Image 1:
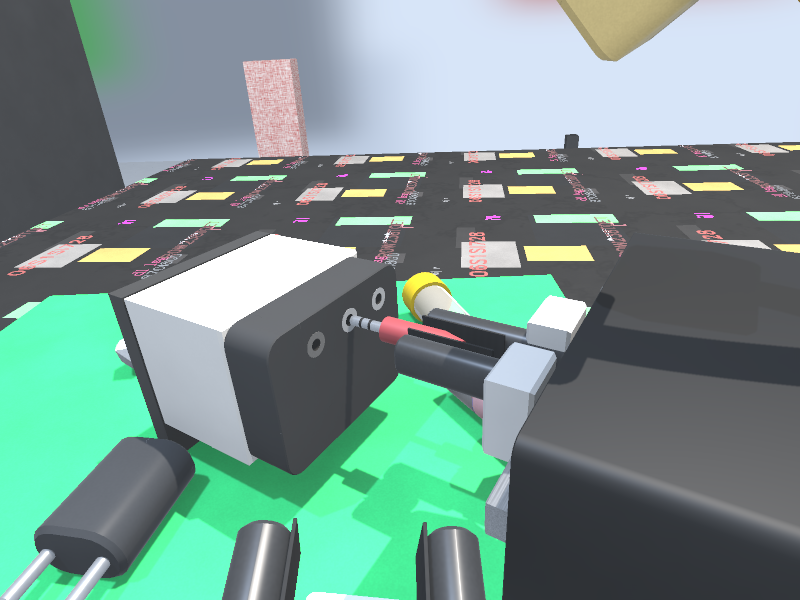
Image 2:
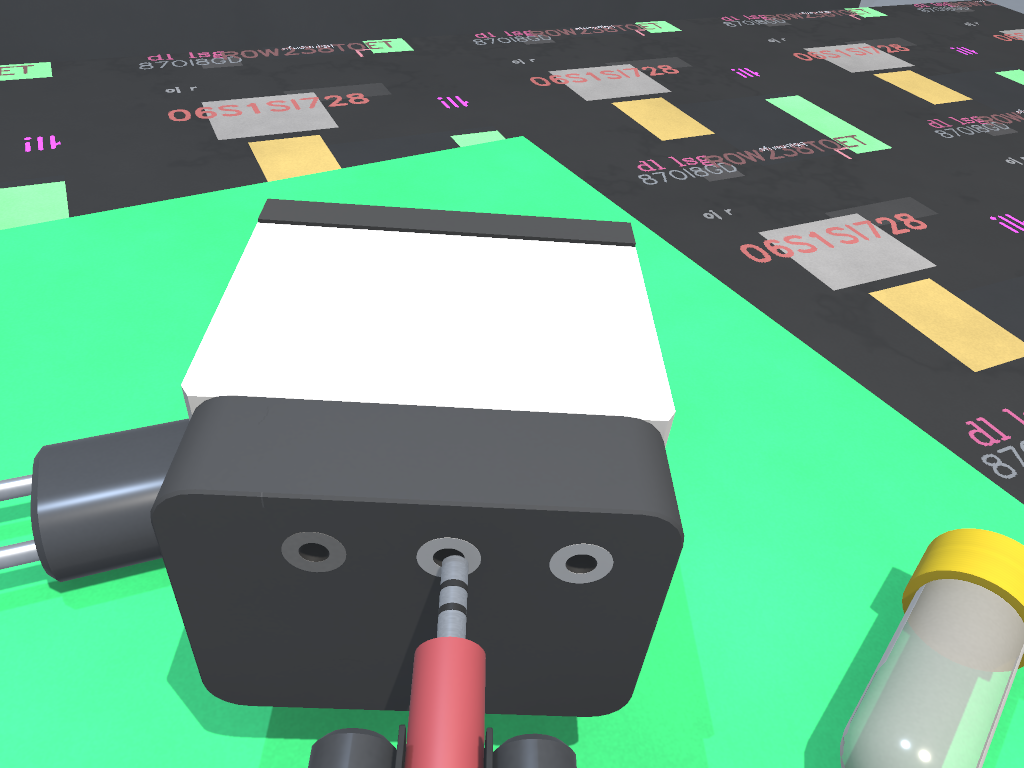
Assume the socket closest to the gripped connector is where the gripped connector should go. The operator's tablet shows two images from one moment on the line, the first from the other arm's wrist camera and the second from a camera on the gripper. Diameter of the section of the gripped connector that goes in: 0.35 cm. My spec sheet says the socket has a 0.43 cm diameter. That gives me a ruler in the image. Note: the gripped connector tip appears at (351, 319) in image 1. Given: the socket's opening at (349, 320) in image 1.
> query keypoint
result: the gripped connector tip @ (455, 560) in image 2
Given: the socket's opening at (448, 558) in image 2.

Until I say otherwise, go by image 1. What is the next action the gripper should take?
Move the gripped connector 0.9 mm toward the viewer. Then guide it straight in.
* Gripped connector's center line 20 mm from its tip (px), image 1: (401, 333)
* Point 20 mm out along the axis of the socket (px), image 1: (399, 333)
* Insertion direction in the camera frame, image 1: [-0.85, -0.20, 0.49]
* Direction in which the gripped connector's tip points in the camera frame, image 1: [-0.85, -0.20, 0.49]
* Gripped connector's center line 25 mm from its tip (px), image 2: (445, 748)
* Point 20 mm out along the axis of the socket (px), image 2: (439, 701)
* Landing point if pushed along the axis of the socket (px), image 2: (455, 559)
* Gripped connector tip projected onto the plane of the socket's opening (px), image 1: (351, 319)
